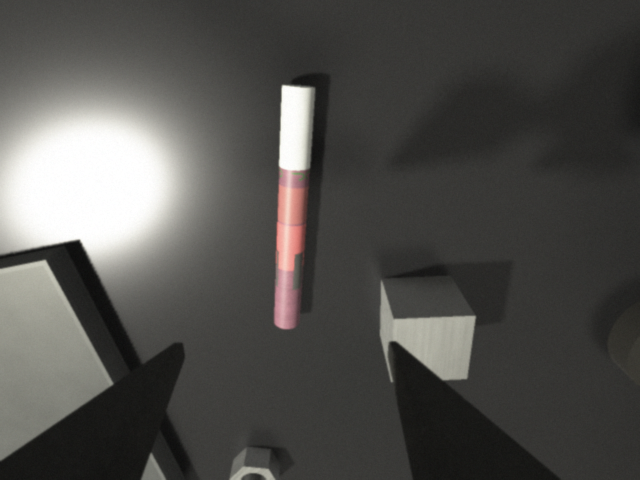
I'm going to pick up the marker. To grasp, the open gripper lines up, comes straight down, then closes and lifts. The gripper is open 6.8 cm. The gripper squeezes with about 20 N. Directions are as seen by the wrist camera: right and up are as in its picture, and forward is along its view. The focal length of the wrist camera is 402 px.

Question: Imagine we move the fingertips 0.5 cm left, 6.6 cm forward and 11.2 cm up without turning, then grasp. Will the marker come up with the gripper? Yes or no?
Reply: Yes
